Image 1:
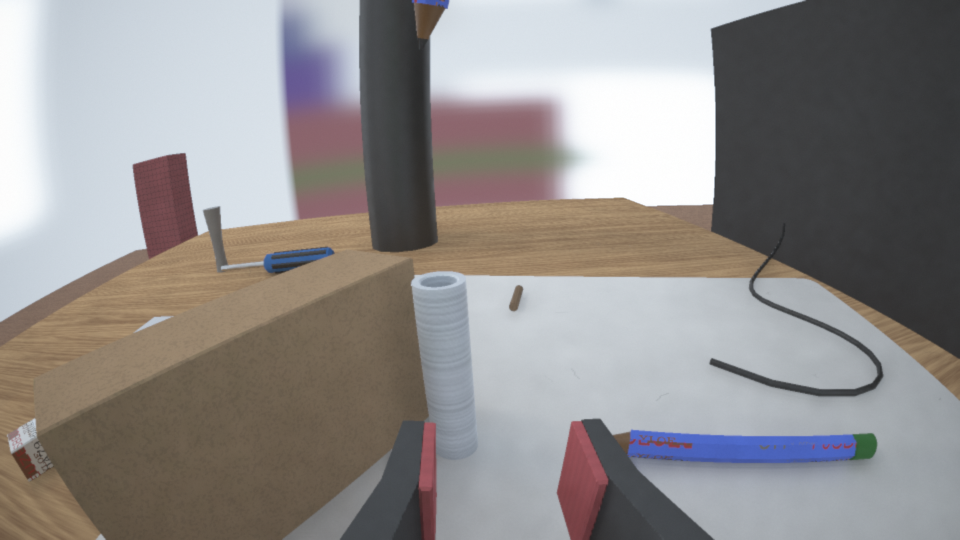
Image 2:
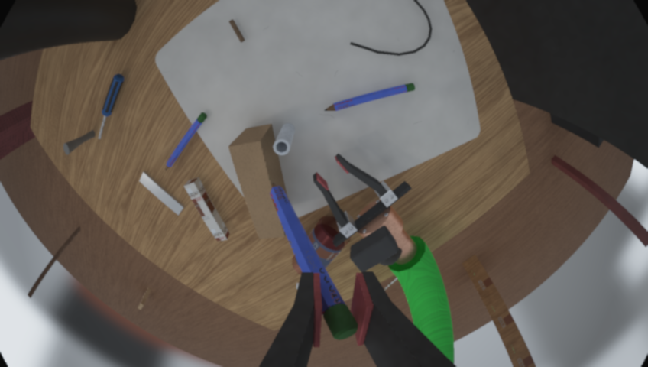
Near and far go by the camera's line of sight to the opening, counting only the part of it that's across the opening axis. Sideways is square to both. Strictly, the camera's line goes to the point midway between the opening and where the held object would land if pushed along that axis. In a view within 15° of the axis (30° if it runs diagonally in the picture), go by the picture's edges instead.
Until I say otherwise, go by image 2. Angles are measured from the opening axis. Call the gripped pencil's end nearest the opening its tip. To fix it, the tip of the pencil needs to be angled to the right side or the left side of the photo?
It needs to be angled to the right side.
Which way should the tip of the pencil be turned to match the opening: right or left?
Right
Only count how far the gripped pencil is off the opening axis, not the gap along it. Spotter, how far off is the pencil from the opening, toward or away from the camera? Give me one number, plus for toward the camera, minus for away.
-2 mm
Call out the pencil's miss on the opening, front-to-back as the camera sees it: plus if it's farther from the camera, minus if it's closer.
+2 mm
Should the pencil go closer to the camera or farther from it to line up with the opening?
Closer
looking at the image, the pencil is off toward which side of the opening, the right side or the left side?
the right side
